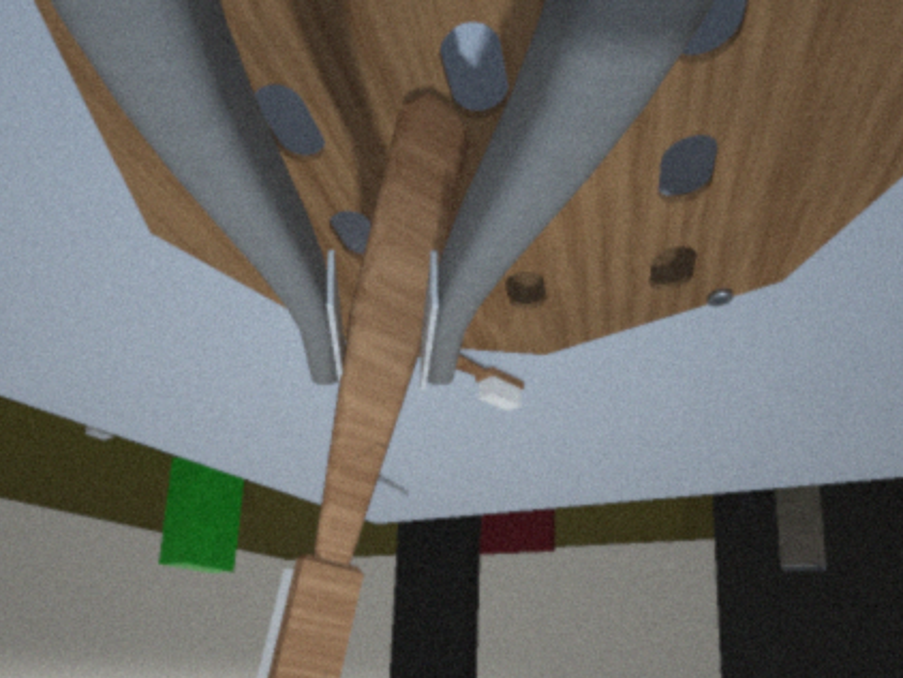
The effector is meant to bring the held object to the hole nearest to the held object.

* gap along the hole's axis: 4.7 mm

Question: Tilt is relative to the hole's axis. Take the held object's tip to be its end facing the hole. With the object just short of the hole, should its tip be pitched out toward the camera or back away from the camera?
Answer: Back away from the camera

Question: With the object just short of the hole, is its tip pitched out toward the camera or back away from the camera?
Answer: Out toward the camera
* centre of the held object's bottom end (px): (439, 109)

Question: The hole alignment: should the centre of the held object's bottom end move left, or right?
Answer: right

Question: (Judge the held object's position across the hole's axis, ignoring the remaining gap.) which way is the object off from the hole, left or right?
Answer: left
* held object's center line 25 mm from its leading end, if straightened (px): (433, 228)

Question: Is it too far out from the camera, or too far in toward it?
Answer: Too far out from the camera, 2.6 mm.

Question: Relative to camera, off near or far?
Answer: Far
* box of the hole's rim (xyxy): [440, 22, 508, 118]
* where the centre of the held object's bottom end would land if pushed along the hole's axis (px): (440, 88)
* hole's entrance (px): (475, 74)
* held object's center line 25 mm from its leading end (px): (409, 232)

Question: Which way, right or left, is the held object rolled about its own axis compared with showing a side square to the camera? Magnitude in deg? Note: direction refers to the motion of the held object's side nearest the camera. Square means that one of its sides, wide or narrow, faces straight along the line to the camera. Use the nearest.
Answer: 21 degrees right

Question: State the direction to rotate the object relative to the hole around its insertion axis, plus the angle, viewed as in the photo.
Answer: clockwise, 43°

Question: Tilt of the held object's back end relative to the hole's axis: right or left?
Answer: left

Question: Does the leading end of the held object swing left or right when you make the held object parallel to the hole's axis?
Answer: left

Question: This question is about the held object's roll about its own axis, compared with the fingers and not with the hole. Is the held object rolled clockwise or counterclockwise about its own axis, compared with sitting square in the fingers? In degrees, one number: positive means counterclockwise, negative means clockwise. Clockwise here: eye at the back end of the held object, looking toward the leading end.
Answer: -26
